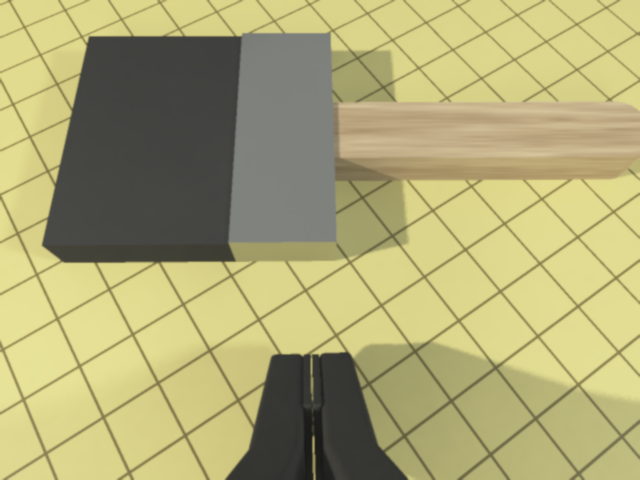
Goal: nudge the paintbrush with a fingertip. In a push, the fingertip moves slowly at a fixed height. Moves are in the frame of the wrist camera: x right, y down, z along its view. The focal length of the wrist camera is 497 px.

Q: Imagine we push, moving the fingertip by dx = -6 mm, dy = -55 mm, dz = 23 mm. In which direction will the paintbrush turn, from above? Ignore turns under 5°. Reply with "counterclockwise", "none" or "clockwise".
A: none
